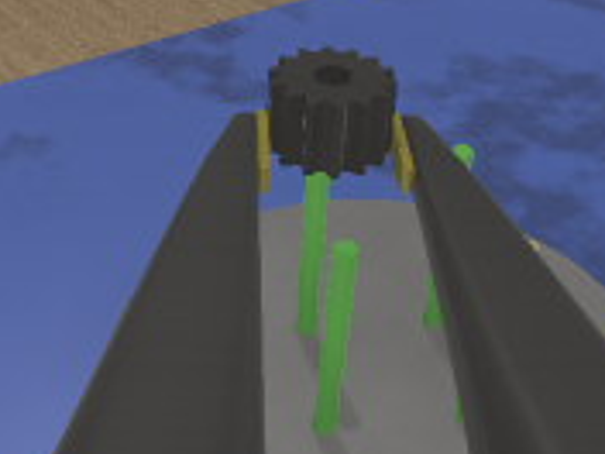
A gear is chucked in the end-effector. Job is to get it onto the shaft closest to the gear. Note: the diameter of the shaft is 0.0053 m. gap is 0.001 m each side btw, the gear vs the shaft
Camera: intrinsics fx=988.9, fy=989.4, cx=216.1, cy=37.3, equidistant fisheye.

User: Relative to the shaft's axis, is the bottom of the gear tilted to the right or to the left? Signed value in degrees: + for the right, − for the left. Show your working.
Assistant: Bottom at [327, 144]
10 mm back along its center line: [331, 95]
If it were straight, that would be at [331, 95]
The difference has a component of 0.0 px to the right
At about 5.7 px/mm, that's 0.0 / 5.7 = 0.0 mm
Its tail end leans asin(0.0 / 10) = 0° that way
So: 0

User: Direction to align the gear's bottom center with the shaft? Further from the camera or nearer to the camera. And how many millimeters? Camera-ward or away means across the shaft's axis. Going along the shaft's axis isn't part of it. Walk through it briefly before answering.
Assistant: Bottom at [327, 144], shaft at [345, 245]
Gap along the axis ≈ 23.7 mm
Pushed straight on, it lands at [318, 247]
Its miss has a component of 4.8 px nearer to the camera
Scale that way ≈ 3.14 px/mm
Offset = 4.8 / 3.14 = 1.5 mm
So: 1.5 mm further

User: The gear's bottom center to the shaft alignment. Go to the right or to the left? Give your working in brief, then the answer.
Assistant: Bottom at [327, 144], shaft at [345, 245]
Gap along the axis ≈ 23.7 mm
Pushed straight on, it lands at [318, 247]
Its miss has a component of 26.1 px to the left
Scale that way ≈ 5.17 px/mm
Offset = 26.1 / 5.17 = 5.0 mm
So: right
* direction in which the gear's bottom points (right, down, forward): [-0.01, 0.90, 0.43]
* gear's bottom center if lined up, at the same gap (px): [356, 142]
